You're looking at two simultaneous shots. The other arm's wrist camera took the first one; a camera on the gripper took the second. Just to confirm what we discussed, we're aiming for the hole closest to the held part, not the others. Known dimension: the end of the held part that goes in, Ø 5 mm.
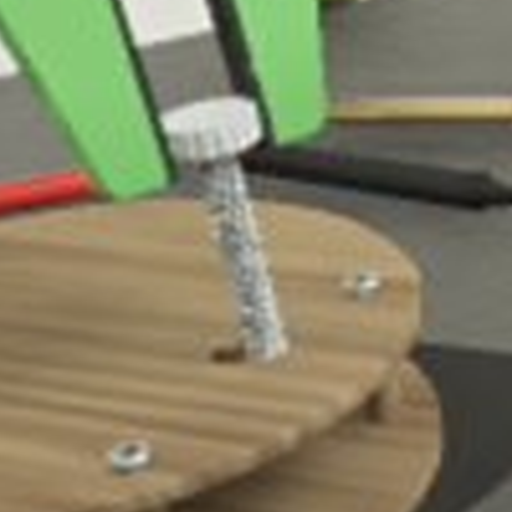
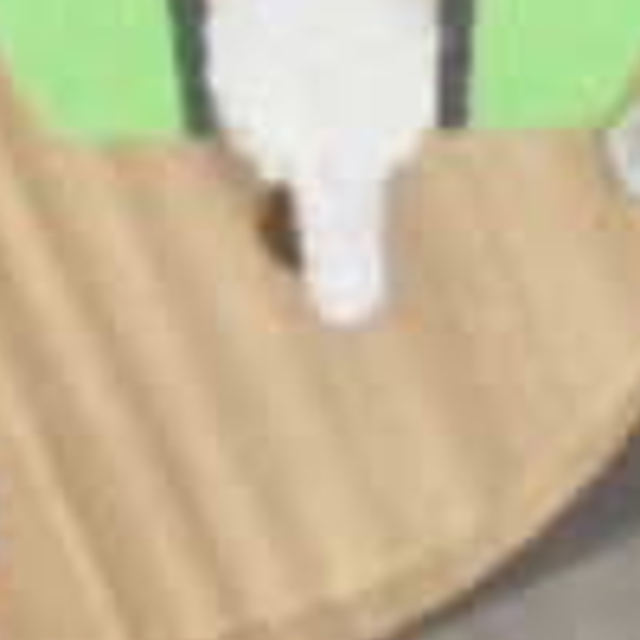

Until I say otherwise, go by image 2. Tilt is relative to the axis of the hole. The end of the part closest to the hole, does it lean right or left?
It leans right.

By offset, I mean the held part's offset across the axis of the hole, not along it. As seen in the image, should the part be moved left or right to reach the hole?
Left

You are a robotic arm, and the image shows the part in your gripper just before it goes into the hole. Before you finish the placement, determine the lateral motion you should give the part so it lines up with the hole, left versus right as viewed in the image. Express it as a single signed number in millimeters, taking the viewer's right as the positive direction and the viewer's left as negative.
-3 mm

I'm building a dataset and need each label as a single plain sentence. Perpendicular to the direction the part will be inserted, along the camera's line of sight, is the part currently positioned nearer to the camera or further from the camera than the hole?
It is positioned nearer to the camera.

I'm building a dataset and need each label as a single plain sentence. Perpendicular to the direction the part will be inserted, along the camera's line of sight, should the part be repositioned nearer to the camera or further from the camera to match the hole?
It should be repositioned further from the camera.

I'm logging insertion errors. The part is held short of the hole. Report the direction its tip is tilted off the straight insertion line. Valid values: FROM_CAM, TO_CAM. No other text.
TO_CAM

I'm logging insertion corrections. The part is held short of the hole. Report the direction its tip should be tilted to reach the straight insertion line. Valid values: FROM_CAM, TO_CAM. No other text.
FROM_CAM

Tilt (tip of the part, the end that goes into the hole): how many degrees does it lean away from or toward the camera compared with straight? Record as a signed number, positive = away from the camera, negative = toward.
-2°
